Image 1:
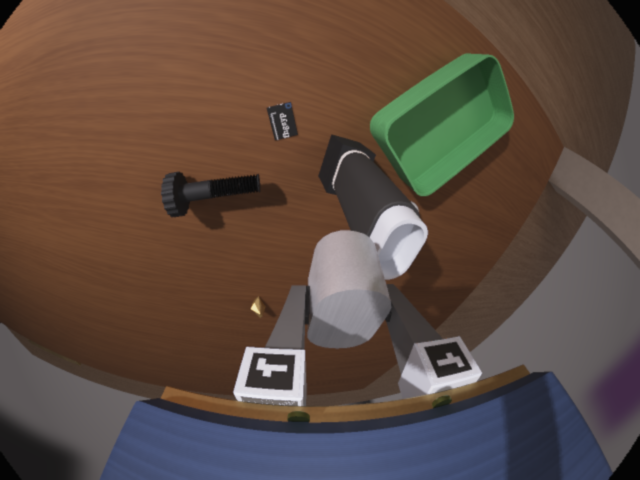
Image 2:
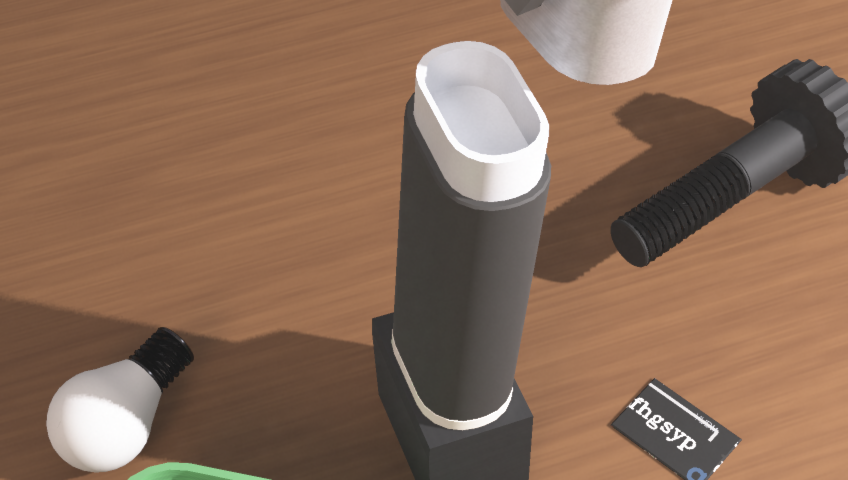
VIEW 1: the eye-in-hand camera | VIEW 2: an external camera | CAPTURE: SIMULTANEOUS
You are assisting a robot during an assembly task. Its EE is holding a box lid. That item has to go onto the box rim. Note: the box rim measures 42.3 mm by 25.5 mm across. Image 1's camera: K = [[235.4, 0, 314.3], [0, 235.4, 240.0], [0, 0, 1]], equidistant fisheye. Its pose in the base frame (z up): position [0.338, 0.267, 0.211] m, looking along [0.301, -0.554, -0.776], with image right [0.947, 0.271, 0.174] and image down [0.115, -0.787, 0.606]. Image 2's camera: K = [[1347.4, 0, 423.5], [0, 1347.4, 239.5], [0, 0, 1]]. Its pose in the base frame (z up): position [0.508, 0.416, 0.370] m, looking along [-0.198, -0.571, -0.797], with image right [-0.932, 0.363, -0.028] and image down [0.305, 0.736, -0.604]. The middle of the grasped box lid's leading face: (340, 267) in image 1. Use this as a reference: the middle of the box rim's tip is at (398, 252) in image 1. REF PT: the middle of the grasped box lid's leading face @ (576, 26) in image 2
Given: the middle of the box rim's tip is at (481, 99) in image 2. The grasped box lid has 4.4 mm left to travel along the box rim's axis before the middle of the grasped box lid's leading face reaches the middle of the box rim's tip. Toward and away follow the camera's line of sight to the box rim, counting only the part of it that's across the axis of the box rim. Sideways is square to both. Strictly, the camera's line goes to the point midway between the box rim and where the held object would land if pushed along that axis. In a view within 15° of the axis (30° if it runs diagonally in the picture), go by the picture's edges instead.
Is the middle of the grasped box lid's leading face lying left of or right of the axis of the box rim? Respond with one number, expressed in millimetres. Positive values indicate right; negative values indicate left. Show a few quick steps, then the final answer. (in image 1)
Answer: Leading end at (340, 267), box rim at (398, 252)
Gap along the axis ≈ 4.4 mm
Pushed straight on, it lands at (339, 261)
Its miss has a component of 59.0 px left
Scale that way ≈ 1.87 px/mm
Offset = 59.0 / 1.87 = 31.6 mm
Answer: -31.6

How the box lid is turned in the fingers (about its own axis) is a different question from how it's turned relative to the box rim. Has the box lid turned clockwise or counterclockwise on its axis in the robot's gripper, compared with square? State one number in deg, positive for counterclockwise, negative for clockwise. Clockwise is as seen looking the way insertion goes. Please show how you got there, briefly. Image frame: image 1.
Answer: Across its leading end, its midline runs from (311, 263) to (368, 270)
Square in the fingers, that would run from (311, 267) to (369, 266)
So it's rolled about 9° clockwise
Answer: -9

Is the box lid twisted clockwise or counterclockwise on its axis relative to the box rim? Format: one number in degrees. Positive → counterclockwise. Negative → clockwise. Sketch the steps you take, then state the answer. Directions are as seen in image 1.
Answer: Across its leading end, its midline runs from (311, 263) to (368, 270)
Matched to the box rim, that would run from (312, 261) to (367, 272)
So it's rolled about 7° counterclockwise
Answer: 7

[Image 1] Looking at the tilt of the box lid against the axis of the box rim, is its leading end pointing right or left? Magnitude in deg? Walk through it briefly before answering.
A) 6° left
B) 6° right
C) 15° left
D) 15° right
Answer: Leading end at (340, 267)
30 mm back along its center line: (345, 317)
If it were straight, that would be at (352, 315)
The difference has a component of 7.2 px left
At about 2.33 px/mm, that's 7.2 / 2.33 = 3.1 mm
Its back end leans asin(3.1 / 30) = 6° that way, so its leading end points right
Answer: B

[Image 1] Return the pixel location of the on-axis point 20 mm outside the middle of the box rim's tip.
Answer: (413, 277)

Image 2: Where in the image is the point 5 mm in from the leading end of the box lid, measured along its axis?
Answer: (580, 10)

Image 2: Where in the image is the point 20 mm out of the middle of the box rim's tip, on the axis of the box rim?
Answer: (488, 39)

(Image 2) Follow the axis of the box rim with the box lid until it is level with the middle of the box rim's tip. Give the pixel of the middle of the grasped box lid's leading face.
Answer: (574, 39)
